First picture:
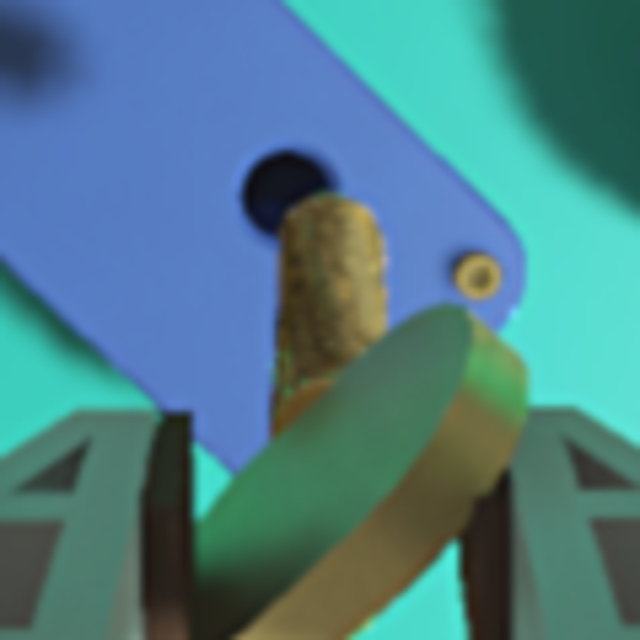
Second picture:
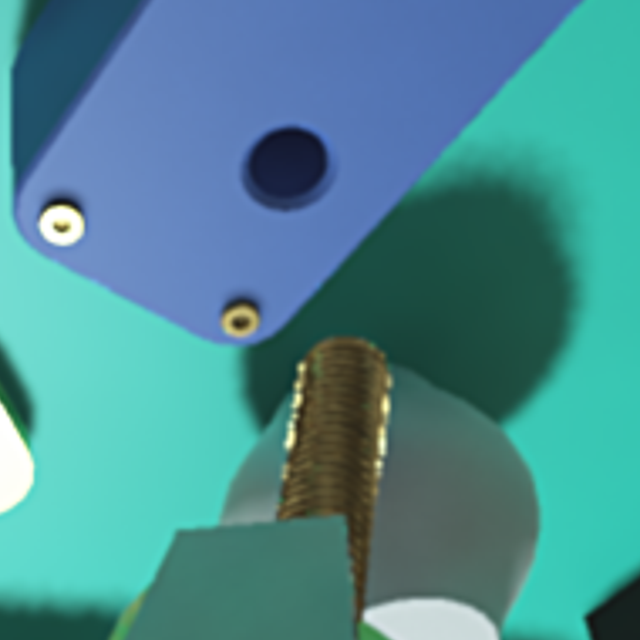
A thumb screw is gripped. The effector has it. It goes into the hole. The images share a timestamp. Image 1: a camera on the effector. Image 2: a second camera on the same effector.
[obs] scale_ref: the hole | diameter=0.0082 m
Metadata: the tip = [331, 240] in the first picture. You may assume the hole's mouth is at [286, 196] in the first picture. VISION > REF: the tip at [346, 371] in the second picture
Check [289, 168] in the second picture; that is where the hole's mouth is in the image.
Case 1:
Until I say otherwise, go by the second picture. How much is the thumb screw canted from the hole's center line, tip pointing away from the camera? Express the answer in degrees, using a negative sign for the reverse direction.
8
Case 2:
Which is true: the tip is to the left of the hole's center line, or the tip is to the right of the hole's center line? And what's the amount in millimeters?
right, 1.5 mm
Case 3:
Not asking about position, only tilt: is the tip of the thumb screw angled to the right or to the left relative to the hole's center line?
right
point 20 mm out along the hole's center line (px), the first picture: [312, 236]
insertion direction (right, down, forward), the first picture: [-0.14, -0.08, 0.99]
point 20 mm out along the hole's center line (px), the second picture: [315, 299]
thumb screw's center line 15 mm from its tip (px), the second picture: [330, 483]
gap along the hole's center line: 29.8 mm
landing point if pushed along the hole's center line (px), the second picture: [304, 168]
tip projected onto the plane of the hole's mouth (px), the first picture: [289, 179]
